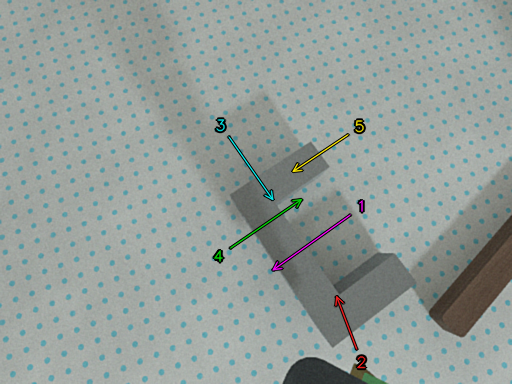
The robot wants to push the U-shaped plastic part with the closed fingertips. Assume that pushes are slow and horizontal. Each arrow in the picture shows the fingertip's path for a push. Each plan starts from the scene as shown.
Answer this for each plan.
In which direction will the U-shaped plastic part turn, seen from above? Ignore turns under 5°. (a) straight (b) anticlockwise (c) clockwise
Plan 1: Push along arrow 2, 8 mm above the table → a
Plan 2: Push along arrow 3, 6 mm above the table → a
